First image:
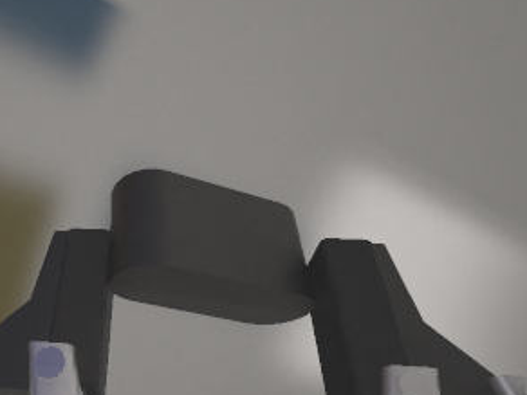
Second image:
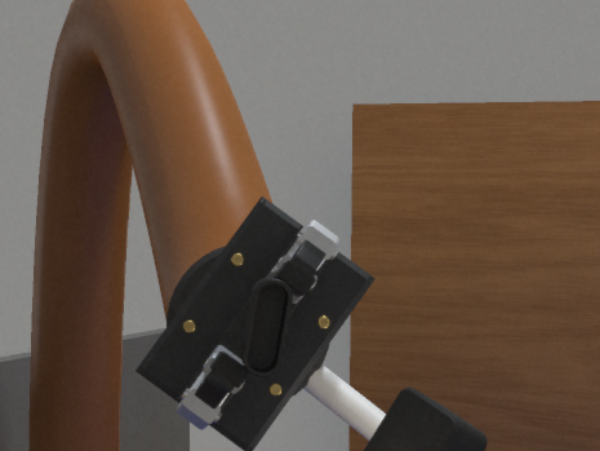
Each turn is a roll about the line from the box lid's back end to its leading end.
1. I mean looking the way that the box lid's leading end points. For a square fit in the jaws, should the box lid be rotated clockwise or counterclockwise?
counterclockwise

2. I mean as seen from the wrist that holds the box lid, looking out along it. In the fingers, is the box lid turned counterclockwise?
no

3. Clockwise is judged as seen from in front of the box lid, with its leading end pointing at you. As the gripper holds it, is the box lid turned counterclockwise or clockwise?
counterclockwise

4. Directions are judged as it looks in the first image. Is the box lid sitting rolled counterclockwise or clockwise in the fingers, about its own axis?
clockwise
